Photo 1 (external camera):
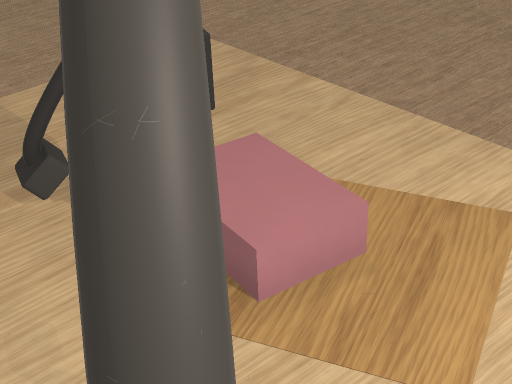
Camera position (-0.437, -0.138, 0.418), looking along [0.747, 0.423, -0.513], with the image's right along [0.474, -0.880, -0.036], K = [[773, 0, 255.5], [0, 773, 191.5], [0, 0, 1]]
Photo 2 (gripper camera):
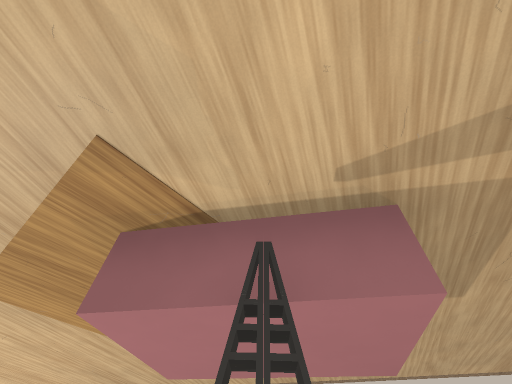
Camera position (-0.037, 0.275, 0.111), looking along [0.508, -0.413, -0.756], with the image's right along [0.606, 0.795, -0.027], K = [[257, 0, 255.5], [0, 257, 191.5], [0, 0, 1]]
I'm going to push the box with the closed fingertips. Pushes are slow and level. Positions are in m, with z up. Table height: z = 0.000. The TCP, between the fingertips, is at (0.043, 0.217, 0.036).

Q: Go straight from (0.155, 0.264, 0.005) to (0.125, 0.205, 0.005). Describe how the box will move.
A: It slides along with almost no turn.
